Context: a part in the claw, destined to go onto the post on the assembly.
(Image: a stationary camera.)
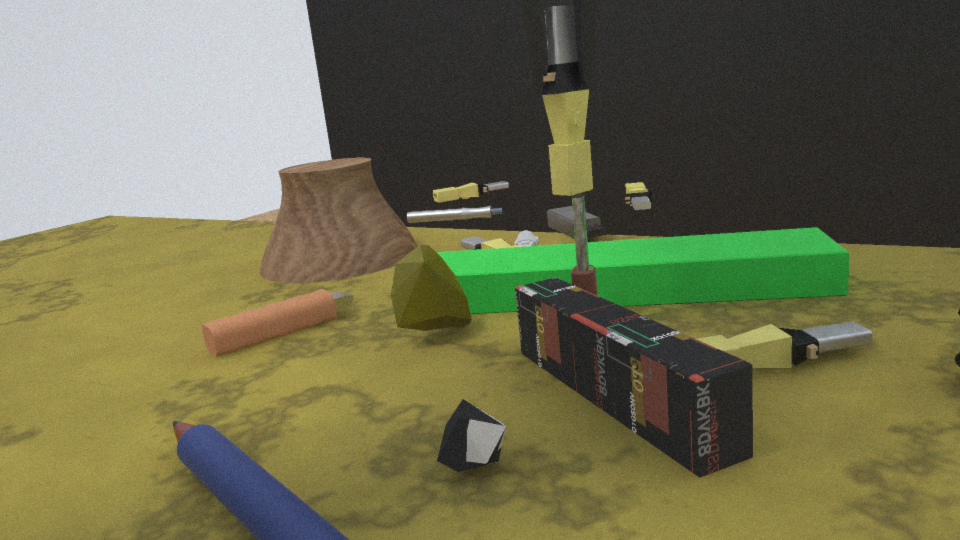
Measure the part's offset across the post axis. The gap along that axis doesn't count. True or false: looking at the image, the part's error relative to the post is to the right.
False
